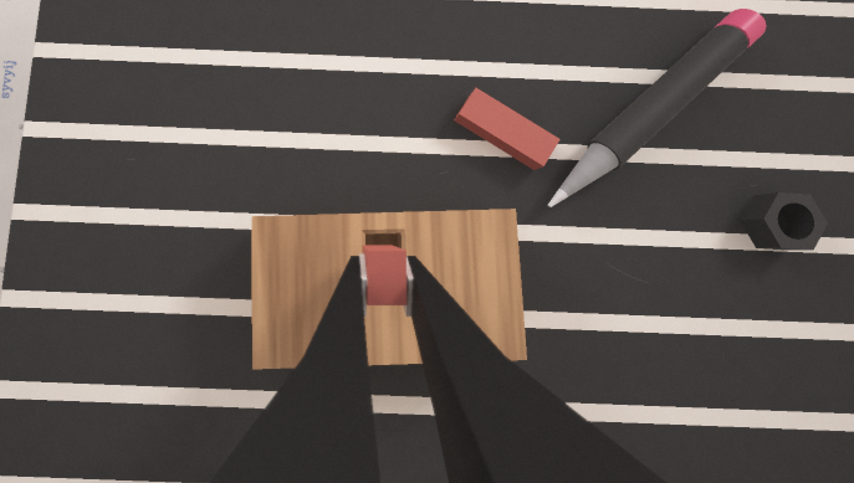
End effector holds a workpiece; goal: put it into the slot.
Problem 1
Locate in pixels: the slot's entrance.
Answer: [384, 256]
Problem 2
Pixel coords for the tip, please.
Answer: [377, 265]
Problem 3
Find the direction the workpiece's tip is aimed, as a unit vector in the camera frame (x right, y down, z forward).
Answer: [-0.01, 0.09, 1.00]
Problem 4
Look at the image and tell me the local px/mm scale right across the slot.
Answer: 2.5
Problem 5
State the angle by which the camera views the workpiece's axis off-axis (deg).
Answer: 5.4°
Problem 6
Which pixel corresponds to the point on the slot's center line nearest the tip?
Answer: [386, 257]
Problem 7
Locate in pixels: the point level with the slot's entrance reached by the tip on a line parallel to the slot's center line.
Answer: [375, 264]
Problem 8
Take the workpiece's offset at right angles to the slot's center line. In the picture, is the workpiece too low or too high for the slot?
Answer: It's too low in the picture.
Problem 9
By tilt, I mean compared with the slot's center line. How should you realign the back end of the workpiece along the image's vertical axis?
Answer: Tilt it up
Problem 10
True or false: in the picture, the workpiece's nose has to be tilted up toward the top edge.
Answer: False
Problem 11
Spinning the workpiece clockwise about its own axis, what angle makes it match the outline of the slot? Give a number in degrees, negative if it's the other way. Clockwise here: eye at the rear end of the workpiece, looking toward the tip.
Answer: -1.7
